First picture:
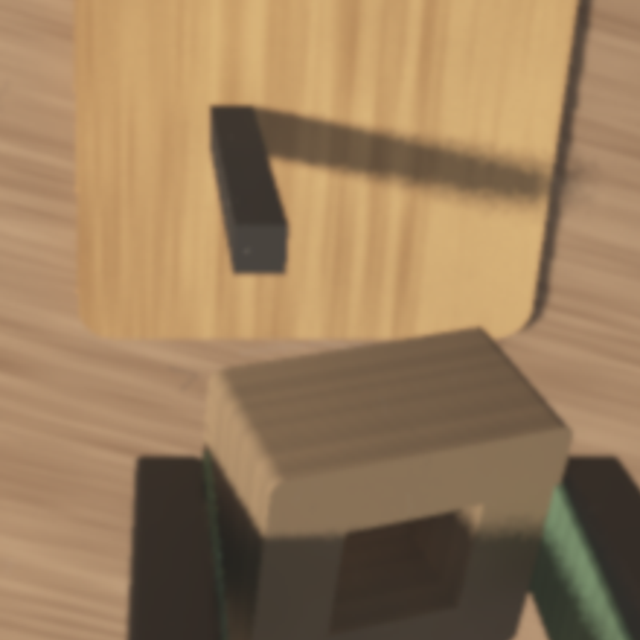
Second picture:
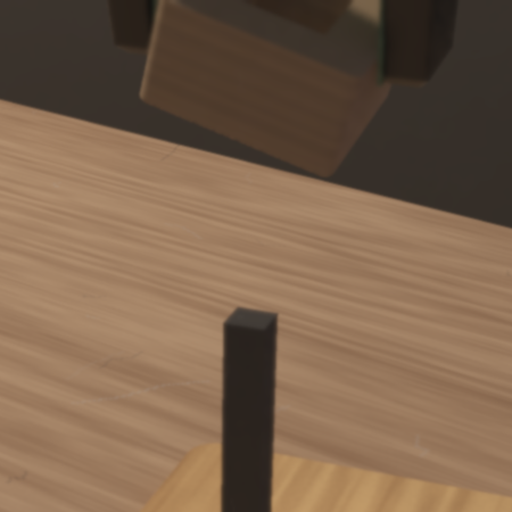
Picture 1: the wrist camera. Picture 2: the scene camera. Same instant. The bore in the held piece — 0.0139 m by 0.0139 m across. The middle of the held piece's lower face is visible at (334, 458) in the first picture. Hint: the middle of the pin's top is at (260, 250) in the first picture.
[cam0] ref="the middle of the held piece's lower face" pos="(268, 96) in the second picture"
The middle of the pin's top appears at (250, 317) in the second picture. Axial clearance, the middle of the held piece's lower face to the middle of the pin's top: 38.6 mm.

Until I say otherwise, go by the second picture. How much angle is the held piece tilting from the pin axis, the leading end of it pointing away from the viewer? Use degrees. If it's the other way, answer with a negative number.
14
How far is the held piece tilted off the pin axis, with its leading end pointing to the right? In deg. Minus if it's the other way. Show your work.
Leading end at (268, 96)
10 mm back along its center line: (284, 35)
If it were straight, that would be at (270, 27)
The difference has a component of 14.8 px to the right
At about 7.02 px/mm, that's 14.8 / 7.02 = 2.1 mm
Its back end leans asin(2.1 / 10) = 12° that way, so its leading end points to the left
Answer: -12
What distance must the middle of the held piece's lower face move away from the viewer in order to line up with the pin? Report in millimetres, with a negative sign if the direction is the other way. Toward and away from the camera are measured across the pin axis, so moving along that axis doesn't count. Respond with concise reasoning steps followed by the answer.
The second picture: leading end at (268, 96), pin at (250, 317)
The first picture: leading end at (334, 458), pin at (260, 250)
Let g be the gap along the axis, d the offset away from the second picture's camera, and s the offset to the right in the second picture
s ≈ 1.9 mm
In the second picture it looks 32.4 mm out along the axis: 0.91 g + 0.41 d = 32.4
In the first picture it looks 22.7 mm out along the axis: 0.42 g - 0.9 d - 0.06 s = 22.7
Solving: g = 38.9 mm, d = -7.2 mm
Answer: 7.2
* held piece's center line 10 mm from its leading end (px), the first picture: (376, 526)
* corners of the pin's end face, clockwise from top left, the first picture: (234, 225), (289, 225), (286, 274), (232, 274)
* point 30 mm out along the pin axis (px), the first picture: (288, 365)
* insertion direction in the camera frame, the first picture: [0.00, -0.42, 0.91]
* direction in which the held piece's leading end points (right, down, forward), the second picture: [-0.24, 0.72, 0.65]
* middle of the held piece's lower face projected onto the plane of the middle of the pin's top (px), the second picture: (262, 336)
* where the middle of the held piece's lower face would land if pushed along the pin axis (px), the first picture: (289, 293)
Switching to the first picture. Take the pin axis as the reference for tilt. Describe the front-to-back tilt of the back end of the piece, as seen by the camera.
Leaning away from the camera
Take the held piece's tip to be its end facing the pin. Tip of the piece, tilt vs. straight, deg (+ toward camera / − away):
13°
